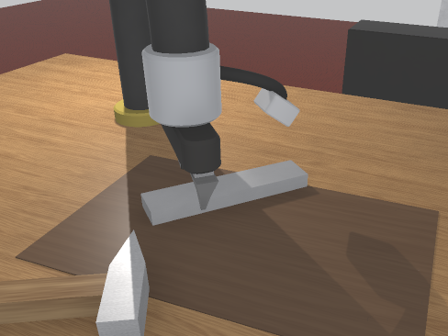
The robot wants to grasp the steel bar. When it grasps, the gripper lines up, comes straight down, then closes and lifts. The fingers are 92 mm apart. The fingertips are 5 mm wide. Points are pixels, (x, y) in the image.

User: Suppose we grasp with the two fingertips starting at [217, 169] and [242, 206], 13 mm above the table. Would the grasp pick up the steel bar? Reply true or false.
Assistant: true
